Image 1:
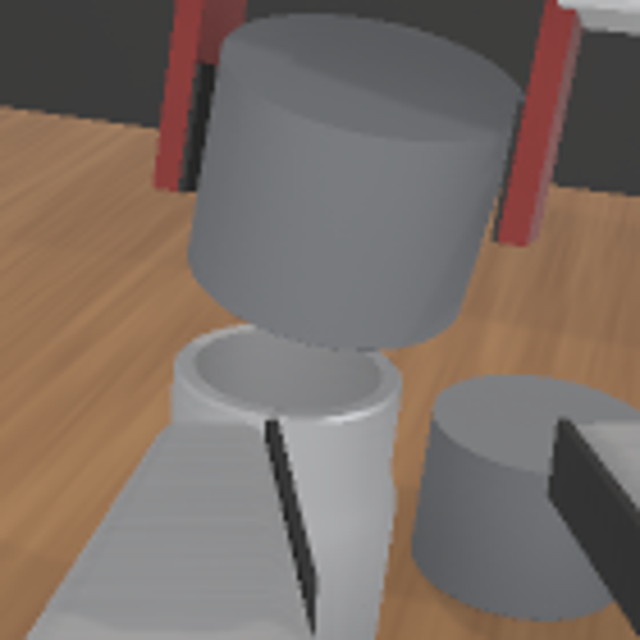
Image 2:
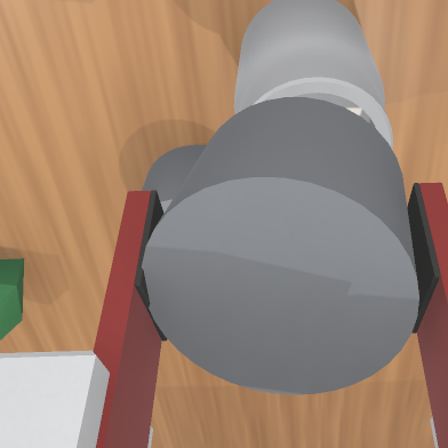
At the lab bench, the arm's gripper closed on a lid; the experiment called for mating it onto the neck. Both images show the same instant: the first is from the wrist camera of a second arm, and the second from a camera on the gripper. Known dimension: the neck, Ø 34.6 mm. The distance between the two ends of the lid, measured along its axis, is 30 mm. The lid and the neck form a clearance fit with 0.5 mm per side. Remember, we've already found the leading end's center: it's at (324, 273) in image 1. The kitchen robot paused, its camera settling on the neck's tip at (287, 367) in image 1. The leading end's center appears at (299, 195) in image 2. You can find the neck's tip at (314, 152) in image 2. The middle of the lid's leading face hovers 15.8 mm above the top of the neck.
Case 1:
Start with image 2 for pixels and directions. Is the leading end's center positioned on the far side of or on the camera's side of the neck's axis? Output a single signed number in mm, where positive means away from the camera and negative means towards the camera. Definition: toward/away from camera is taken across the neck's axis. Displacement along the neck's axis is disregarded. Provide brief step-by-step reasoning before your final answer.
Image 2: leading end at (299, 195), neck at (314, 152)
Image 1: leading end at (324, 273), neck at (287, 367)
Let g be the gap along the axis, d the offset away from image 2's camera, and s the offset to the right in image 2
s ≈ -4.0 mm
In image 2 it looks 7.9 mm out along the axis: 0.53 g + 0.85 d + 0.03 s = 7.9
In image 1 it looks 13.9 mm out along the axis: 0.91 g + 0.41 d + 0.07 s = 13.9
Solving: g = 15.8 mm, d = -0.4 mm
Final answer: -0.4
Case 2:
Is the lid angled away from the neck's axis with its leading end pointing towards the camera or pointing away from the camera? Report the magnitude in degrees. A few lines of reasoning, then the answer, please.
Leading end at (299, 195)
30 mm back along its center line: (277, 298)
If it were straight, that would be at (306, 315)
The difference has a component of 17.4 px towards the camera
At about 4.64 px/mm, that's 17.4 / 4.64 = 3.8 mm
Its back end leans asin(3.8 / 30) = 7° that way, so its leading end points away from the camera
Final answer: away, 7°
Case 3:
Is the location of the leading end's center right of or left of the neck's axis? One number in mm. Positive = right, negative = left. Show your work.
Leading end at (299, 195), neck at (314, 152)
Gap along the axis ≈ 15.8 mm
Pushed straight on, it lands at (296, 152)
Its miss has a component of 18.2 px left
Scale that way ≈ 4.58 px/mm
Offset = 18.2 / 4.58 = 4.0 mm
Final answer: -4.0
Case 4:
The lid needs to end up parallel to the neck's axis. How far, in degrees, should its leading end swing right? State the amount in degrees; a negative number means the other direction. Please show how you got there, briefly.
Leading end at (299, 195)
30 mm back along its center line: (277, 298)
If it were straight, that would be at (306, 315)
The difference has a component of 27.1 px left
At about 6.83 px/mm, that's 27.1 / 6.83 = 4.0 mm
Its back end leans asin(4.0 / 30) = 8° that way, so its leading end points right
Final answer: -8
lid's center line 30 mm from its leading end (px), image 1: (372, 75)
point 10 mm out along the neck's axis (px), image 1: (294, 305)
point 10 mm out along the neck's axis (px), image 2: (317, 178)
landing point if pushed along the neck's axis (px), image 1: (313, 372)
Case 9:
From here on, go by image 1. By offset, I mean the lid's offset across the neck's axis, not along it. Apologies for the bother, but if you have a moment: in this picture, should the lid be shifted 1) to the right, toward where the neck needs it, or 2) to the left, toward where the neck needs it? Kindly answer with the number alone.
2
